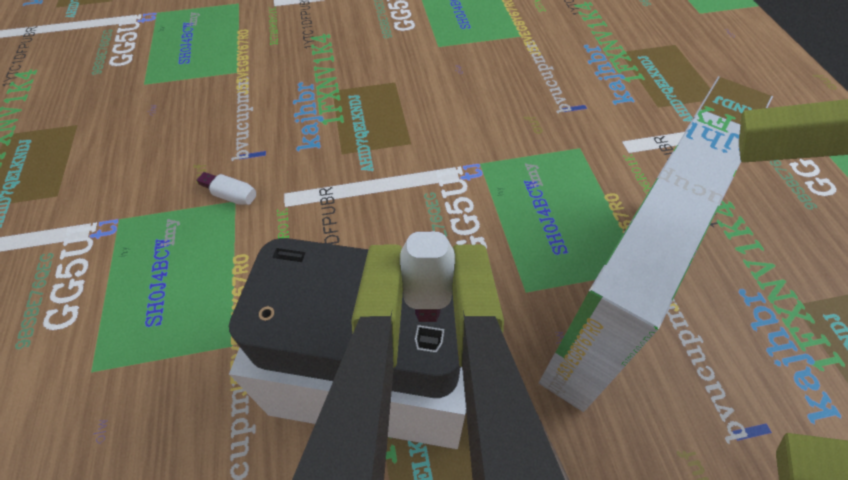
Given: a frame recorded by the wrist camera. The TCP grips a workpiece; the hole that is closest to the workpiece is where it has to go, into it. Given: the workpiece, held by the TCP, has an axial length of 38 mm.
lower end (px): [427, 311]
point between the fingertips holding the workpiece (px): [427, 266]
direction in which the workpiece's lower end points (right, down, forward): [0.01, 0.57, 0.82]
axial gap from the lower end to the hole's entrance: 23 mm
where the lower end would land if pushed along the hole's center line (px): [427, 340]
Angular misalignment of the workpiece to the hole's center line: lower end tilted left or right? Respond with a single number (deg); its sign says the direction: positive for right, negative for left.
0
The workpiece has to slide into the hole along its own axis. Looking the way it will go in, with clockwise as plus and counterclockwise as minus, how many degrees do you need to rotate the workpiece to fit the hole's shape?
+10°
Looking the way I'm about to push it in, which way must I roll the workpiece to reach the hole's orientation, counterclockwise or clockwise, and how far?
Clockwise, 10°.
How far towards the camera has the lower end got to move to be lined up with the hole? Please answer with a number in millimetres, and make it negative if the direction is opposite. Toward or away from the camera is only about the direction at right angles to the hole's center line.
-1
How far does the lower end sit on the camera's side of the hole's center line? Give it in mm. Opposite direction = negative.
1
